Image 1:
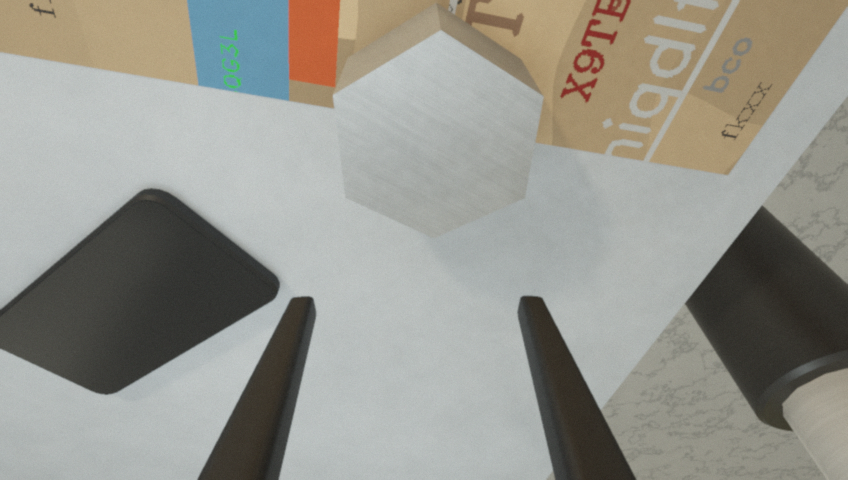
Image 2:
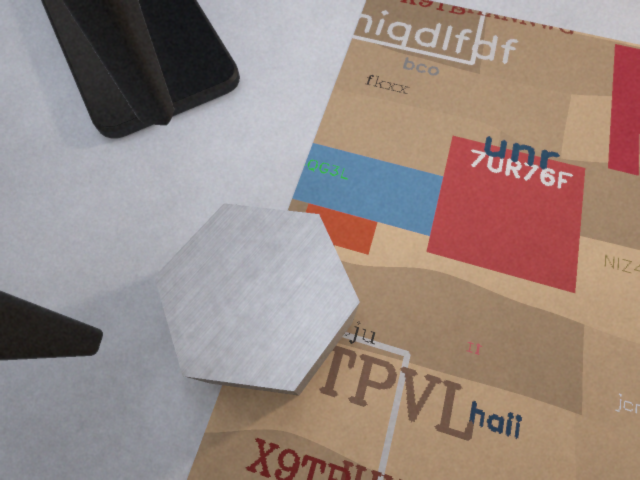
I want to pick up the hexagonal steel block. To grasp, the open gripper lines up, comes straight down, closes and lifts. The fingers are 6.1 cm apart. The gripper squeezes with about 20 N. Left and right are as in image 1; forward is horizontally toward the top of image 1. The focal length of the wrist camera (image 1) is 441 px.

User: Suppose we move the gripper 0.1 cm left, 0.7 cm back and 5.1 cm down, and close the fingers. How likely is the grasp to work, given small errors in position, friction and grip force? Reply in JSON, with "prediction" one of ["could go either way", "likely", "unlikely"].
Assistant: {"prediction": "unlikely"}
